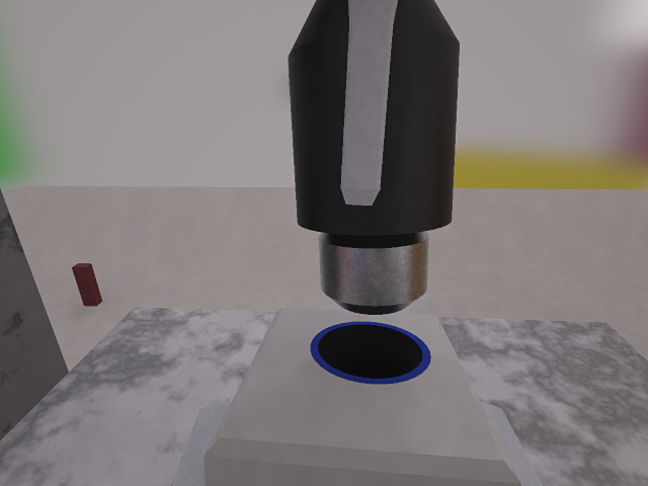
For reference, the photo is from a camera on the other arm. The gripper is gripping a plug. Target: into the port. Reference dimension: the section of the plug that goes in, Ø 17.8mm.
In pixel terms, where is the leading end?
(373, 299)

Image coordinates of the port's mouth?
(369, 347)

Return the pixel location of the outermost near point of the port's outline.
(367, 378)

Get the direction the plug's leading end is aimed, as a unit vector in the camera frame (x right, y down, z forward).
[0.04, 0.97, 0.24]

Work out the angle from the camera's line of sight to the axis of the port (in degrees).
61°

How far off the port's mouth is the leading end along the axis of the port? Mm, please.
9 mm

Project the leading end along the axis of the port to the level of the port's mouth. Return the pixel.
(370, 344)

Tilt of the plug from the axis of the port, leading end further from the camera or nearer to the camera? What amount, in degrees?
Further, 1°

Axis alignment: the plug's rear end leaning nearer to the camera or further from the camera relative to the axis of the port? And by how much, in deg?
Nearer, 1°

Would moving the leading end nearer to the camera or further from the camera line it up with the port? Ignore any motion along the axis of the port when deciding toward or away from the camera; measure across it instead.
Nearer

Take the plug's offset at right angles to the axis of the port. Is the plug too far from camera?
Yes

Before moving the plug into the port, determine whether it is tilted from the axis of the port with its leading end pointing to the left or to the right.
Right
